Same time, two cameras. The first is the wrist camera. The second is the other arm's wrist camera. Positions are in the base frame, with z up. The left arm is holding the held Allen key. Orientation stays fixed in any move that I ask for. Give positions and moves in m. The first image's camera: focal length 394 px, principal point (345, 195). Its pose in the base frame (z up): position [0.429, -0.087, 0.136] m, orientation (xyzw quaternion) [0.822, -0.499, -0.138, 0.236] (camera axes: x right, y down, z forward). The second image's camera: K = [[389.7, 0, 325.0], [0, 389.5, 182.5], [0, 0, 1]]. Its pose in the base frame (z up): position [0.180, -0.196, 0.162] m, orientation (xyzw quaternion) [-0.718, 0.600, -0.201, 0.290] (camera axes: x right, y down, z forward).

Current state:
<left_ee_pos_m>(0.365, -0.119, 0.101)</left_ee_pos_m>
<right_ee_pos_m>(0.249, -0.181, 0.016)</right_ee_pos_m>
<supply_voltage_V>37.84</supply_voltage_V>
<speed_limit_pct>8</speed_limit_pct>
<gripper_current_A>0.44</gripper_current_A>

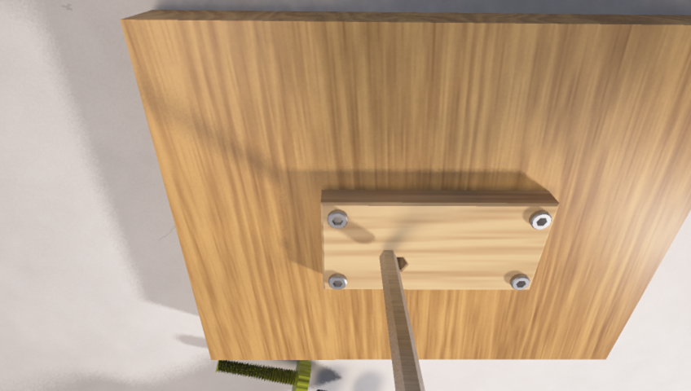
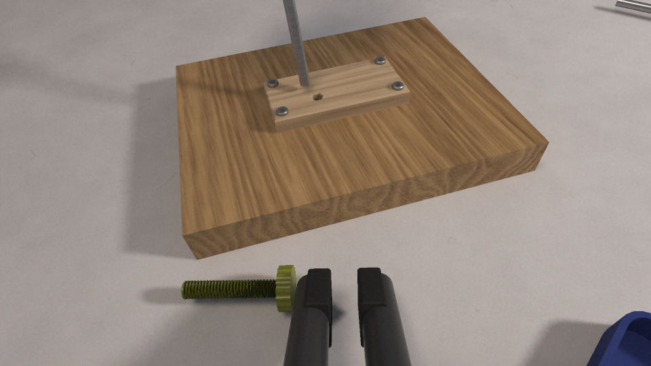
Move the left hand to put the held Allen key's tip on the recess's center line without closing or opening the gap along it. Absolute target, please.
(0.361, -0.126, 0.101)
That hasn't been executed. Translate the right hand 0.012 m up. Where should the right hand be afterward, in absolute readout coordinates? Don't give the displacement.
(0.249, -0.181, 0.028)
